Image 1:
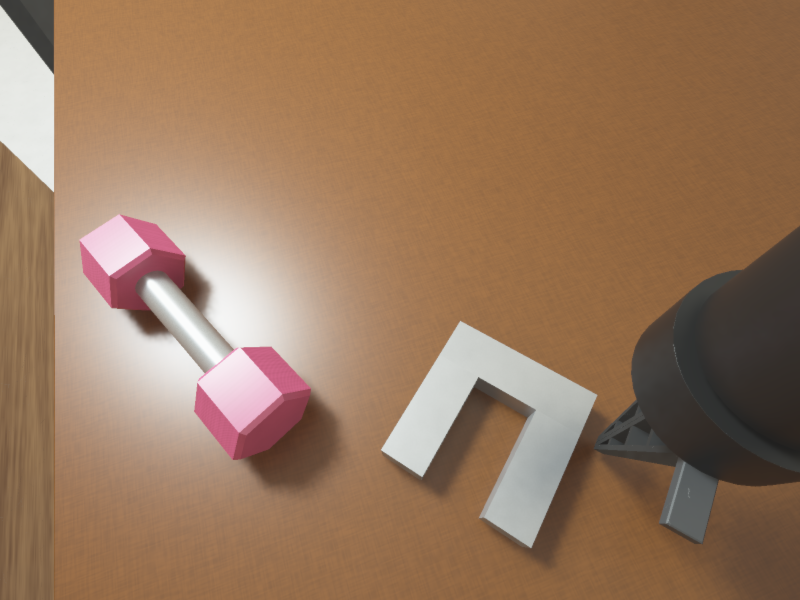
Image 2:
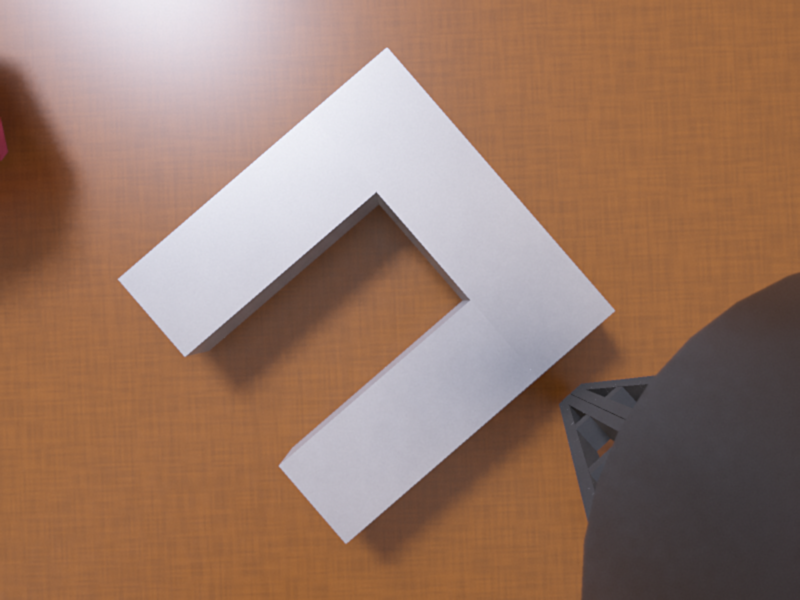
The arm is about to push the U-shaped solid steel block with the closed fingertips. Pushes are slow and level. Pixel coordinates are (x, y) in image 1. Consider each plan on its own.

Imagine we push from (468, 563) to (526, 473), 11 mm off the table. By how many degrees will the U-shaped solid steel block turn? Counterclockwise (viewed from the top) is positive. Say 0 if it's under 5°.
21

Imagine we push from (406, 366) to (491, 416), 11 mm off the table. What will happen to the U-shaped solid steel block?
It slides along with almost no turn.

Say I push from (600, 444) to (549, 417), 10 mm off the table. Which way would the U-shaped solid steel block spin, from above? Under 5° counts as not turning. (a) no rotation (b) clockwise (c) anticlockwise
c

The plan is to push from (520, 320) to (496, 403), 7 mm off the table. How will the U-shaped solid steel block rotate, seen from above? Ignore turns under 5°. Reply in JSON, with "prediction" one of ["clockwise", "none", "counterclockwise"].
{"prediction": "none"}

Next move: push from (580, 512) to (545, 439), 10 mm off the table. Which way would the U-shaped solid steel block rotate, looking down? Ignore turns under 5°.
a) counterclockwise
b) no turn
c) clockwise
a

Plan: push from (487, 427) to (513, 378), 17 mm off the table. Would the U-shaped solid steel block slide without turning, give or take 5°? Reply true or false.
true

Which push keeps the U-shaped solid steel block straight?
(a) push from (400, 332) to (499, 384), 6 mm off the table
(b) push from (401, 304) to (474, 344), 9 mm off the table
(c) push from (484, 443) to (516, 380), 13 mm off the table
(c)

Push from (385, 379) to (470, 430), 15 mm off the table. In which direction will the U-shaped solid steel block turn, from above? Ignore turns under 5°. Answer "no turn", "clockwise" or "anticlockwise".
anticlockwise

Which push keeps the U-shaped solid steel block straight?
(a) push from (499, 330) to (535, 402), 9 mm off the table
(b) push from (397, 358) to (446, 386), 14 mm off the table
(b)

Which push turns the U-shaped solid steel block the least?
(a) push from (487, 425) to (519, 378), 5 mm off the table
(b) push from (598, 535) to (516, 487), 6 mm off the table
(a)

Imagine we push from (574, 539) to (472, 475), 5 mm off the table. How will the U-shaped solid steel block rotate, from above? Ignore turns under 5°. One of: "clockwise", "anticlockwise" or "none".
clockwise

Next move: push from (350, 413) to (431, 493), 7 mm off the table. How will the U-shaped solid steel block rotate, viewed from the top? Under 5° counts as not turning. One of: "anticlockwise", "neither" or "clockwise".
anticlockwise

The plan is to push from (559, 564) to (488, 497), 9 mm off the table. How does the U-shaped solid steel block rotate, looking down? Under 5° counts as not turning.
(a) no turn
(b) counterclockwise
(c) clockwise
c
